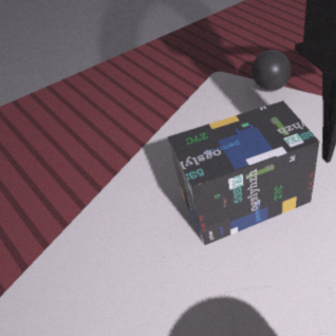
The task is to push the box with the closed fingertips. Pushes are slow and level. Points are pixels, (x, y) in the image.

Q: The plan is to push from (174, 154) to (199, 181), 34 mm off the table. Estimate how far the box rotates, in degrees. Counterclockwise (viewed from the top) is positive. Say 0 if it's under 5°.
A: 18
